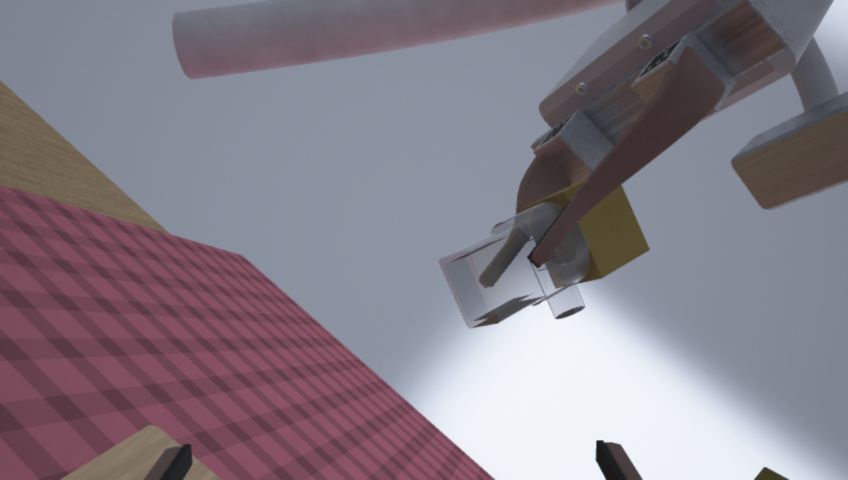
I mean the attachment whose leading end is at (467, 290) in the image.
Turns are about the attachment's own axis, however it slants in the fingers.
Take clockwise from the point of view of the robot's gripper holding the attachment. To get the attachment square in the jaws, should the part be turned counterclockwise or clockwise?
clockwise

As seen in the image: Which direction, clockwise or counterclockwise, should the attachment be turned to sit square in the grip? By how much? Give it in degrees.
counterclockwise, 5°

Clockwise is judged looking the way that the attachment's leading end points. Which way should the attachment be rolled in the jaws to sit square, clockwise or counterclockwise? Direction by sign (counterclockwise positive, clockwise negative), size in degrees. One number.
-5
